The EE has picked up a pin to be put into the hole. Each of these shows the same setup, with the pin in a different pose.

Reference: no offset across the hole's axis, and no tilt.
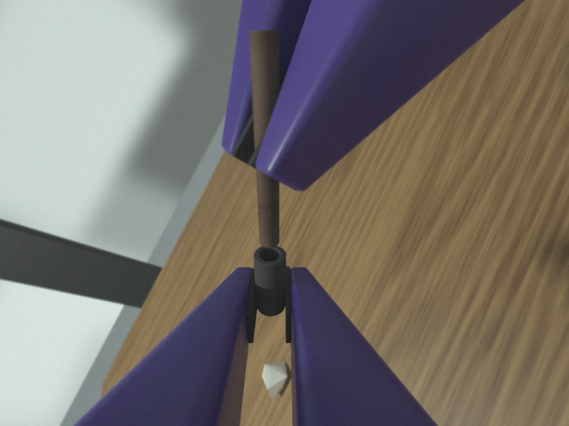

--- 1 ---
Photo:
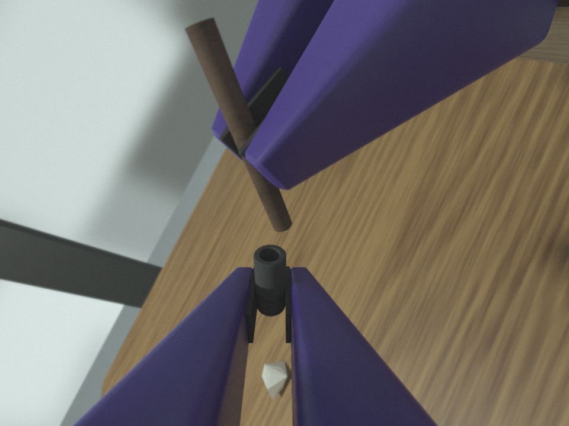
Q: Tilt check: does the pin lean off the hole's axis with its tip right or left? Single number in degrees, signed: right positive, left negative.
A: 18.2

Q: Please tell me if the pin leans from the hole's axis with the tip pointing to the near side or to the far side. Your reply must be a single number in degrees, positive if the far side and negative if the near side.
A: 4.2

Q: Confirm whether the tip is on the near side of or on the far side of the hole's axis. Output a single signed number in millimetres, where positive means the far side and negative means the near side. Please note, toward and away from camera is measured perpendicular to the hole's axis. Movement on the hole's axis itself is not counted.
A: 3

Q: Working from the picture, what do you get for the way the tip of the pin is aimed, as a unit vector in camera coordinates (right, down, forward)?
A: [0.30, 0.76, 0.57]

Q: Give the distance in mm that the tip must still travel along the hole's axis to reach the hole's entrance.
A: 8 mm

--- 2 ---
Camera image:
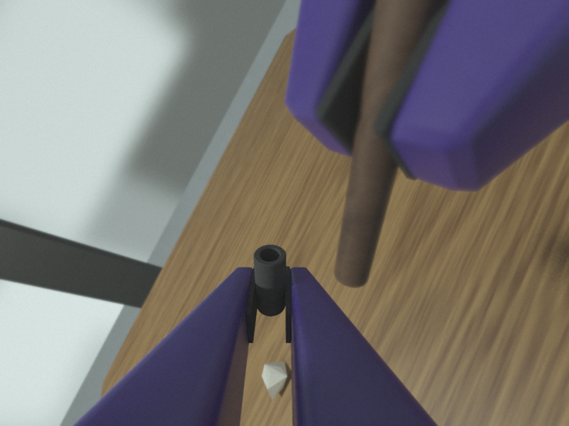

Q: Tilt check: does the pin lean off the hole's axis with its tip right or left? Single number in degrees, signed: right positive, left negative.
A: 0.0

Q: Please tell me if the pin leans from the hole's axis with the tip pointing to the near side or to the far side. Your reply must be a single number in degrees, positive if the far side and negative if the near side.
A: 1.5

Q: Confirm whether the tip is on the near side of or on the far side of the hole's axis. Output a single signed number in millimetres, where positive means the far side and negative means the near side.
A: -26

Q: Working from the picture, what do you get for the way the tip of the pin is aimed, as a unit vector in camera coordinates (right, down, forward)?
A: [-0.01, 0.83, 0.55]

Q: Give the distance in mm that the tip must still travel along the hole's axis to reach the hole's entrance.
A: 20 mm

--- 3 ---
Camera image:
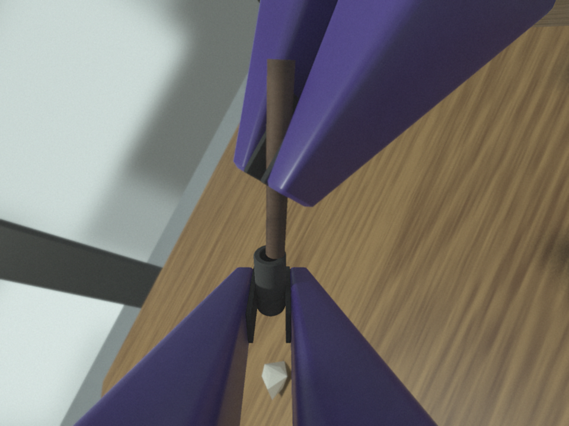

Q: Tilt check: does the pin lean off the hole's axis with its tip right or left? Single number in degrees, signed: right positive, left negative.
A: -1.9

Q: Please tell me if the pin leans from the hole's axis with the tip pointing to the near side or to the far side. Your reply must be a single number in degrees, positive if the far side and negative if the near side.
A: -0.8

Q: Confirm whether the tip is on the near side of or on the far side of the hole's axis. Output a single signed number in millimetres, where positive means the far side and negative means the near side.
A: 0

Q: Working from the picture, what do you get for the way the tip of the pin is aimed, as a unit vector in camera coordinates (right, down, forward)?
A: [-0.04, 0.86, 0.51]

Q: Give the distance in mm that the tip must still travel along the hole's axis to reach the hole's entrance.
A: 0 mm

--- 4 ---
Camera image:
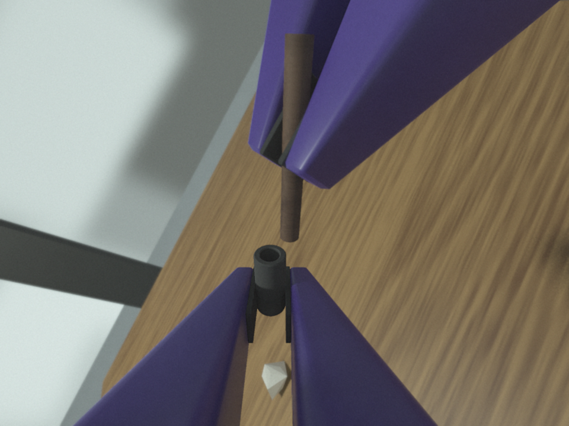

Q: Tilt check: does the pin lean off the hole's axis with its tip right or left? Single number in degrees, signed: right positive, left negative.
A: -1.0

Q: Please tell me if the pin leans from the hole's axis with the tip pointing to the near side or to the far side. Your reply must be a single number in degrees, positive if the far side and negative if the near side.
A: 1.5

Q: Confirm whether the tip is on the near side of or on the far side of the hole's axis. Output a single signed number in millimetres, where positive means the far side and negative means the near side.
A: 3

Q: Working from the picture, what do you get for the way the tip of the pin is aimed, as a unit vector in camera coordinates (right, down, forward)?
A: [-0.03, 0.83, 0.55]

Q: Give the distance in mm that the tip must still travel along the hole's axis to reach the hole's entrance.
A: 5 mm

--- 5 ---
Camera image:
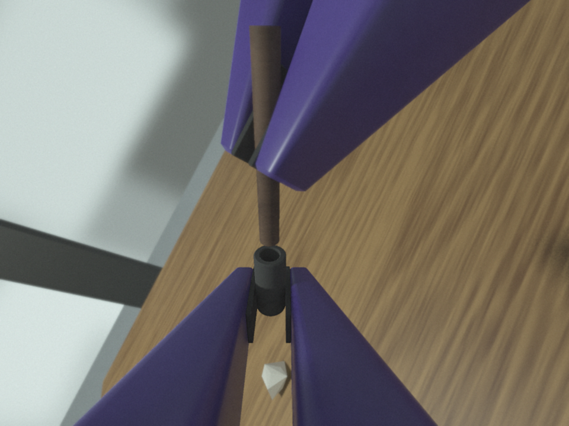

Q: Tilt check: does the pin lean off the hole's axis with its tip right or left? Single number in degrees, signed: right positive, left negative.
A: -0.2

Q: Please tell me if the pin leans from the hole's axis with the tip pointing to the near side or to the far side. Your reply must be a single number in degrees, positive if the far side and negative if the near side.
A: 2.2

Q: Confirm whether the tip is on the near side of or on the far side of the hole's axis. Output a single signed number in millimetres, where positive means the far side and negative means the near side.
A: 0

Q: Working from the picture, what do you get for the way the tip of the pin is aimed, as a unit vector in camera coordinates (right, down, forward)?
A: [-0.02, 0.83, 0.56]

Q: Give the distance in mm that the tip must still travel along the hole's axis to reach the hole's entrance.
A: 6 mm

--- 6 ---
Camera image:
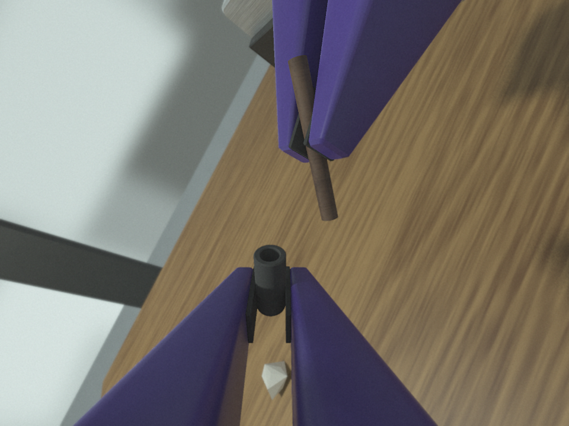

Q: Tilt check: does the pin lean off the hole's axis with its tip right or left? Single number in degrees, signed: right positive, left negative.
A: 15.6

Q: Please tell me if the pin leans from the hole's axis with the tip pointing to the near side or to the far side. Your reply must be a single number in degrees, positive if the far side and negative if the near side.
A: -14.6

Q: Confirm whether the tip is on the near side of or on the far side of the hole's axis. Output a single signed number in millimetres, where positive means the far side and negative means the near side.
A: 17

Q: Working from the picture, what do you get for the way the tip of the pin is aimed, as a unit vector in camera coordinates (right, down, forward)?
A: [0.24, 0.93, 0.27]

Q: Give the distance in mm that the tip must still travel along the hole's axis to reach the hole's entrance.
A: 3 mm

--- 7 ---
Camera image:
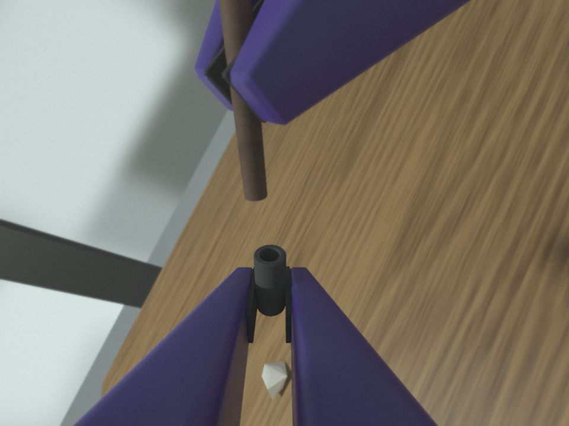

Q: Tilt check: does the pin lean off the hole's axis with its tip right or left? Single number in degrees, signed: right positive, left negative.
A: 2.7

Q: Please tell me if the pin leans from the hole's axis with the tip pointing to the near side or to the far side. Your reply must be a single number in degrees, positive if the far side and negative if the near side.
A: -2.0

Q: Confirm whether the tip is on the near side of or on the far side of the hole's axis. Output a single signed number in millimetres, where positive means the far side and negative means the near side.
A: -2

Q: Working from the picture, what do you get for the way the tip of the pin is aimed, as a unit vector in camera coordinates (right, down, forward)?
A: [0.04, 0.86, 0.50]

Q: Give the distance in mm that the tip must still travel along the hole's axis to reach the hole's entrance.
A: 21 mm
